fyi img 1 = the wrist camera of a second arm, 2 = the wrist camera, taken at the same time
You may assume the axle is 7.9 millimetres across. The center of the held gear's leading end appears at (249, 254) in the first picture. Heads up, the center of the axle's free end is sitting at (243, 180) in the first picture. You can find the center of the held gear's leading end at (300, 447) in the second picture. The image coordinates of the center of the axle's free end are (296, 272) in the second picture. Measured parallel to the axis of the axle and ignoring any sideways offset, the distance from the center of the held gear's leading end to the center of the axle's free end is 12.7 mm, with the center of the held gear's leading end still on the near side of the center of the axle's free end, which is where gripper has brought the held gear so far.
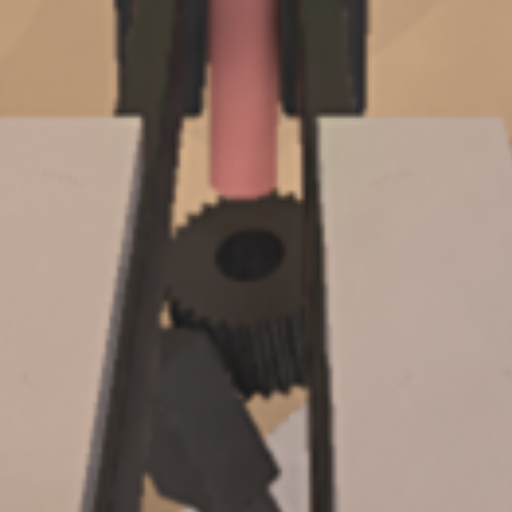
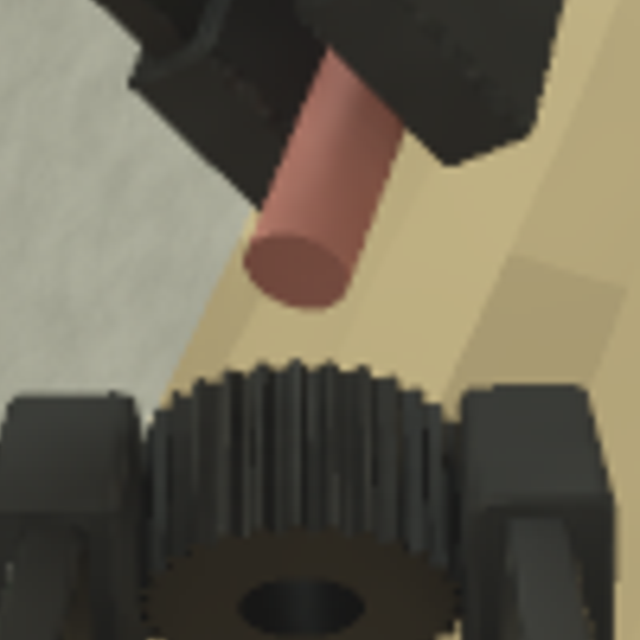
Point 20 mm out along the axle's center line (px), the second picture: (214, 484)
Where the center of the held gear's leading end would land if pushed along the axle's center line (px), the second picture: (347, 315)
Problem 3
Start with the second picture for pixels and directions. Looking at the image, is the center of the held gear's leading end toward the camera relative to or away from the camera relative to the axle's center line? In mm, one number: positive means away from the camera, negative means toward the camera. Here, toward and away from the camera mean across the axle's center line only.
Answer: 3
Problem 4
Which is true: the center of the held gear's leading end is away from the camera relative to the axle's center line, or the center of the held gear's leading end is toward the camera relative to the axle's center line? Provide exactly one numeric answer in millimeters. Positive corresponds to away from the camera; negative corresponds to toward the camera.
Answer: 3
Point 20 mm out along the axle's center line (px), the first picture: (242, 333)
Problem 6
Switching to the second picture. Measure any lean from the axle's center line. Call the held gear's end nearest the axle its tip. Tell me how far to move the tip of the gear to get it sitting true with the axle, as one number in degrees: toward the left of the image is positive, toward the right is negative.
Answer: -17°
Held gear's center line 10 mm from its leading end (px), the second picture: (300, 573)
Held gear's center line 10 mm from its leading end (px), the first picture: (260, 312)
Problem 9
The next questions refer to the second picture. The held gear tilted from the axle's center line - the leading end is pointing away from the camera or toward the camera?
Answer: Toward
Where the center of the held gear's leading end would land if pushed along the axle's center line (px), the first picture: (250, 159)
